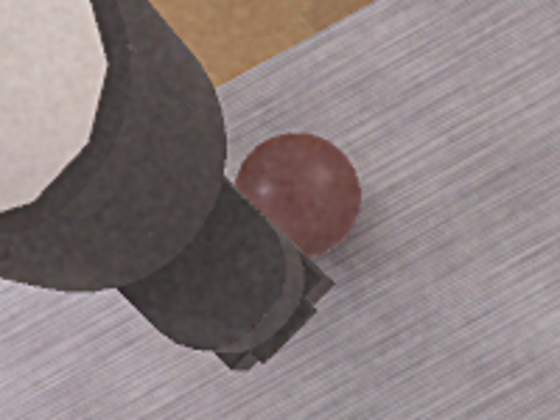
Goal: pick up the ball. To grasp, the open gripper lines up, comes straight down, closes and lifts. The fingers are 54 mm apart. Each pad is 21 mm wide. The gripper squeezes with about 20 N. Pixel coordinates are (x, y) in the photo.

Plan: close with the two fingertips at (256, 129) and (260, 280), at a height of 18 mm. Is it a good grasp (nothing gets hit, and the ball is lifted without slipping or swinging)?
Yes.
